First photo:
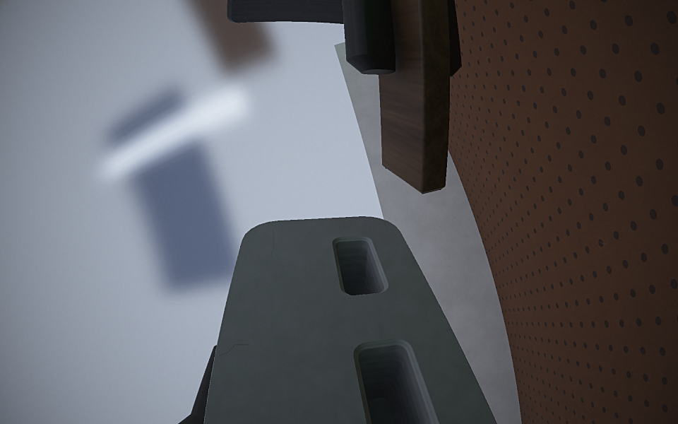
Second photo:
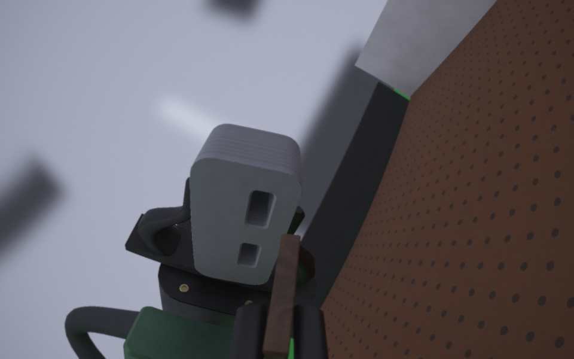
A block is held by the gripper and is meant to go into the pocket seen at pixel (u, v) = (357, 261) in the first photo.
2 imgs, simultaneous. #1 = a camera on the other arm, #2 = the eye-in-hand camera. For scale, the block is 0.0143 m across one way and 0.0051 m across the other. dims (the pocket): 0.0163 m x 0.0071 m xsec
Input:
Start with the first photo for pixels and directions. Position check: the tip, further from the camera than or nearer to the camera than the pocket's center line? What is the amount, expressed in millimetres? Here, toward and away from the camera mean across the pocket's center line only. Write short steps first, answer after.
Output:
The first photo: tip at (411, 178), pocket at (357, 261)
The second photo: tip at (290, 248), pocket at (259, 211)
Let g be the gap along the axis, d the offset away from the first photo's camera, and s the offset to the right in the first photo
s ≈ 8.3 mm
In the first photo it looks 15.3 mm out along the axis: 0.79 g + 0.62 d - 0.06 s = 15.3
In the second photo it looks 9.4 mm out along the axis: 0.72 g - 0.65 d + 0.26 s = 9.4
Solving: g = 15.4 mm, d = 5.9 mm
So: 5.9 mm further
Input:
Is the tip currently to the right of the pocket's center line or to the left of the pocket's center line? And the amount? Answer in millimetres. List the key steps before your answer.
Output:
Tip at (411, 178), pocket at (357, 261)
Gap along the axis ≈ 15.5 mm
Pushed straight in, it lands at (401, 248)
Its miss has a component of 41.9 px to the right
Scale that way ≈ 5.04 px/mm
Offset = 41.9 / 5.04 = 8.3 mm
So: 8.3 mm right
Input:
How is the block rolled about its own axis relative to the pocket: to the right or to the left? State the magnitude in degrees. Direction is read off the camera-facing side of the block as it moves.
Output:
12° right
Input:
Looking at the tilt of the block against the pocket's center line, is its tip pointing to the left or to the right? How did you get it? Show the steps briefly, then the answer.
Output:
Tip at (411, 178)
30 mm back along its center line: (407, 5)
If it were straight, that would be at (423, 7)
The difference has a component of 16.3 px to the left
At about 6.31 px/mm, that's 16.3 / 6.31 = 2.6 mm
Its tail end leans asin(2.6 / 30) = 5° that way, so its tip points to the right
So: right
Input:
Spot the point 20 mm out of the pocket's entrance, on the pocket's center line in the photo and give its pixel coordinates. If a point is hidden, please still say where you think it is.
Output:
(363, 160)
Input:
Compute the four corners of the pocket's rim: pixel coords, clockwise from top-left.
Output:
(334, 239), (367, 237), (386, 289), (345, 293)
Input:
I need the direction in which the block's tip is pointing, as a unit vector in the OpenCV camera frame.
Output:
[0.08, 0.87, 0.49]
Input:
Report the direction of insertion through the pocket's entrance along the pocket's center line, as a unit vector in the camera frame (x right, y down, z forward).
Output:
[-0.01, 0.88, 0.48]
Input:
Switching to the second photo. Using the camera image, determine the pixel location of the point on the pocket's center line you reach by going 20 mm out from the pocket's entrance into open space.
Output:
(252, 262)
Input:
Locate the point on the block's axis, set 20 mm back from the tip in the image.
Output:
(281, 314)
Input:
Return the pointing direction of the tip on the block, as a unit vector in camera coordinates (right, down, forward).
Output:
[0.10, -0.60, 0.79]
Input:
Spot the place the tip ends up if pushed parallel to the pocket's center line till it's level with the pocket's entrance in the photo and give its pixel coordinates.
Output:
(290, 210)
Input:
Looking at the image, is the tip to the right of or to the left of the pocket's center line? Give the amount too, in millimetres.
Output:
10.1 mm right
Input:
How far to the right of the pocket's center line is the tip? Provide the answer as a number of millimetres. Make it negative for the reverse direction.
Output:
10.1
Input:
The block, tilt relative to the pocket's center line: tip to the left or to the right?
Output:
right
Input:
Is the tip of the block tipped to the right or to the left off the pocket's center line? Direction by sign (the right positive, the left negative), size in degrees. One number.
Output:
5
